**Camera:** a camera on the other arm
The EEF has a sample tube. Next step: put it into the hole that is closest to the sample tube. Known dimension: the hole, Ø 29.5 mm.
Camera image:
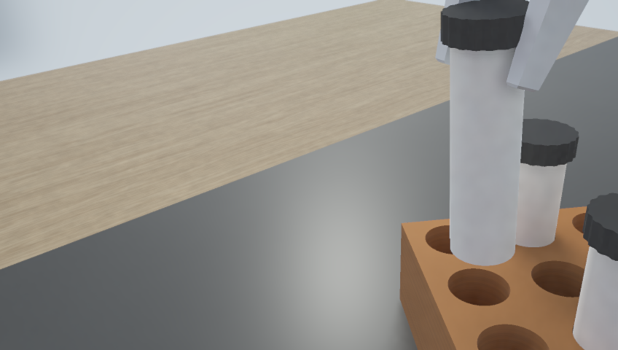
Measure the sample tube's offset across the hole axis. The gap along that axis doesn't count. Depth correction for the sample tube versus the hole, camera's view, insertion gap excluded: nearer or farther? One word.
farther
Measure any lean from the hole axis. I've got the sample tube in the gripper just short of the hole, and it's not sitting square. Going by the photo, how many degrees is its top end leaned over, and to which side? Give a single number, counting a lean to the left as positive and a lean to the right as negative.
3°
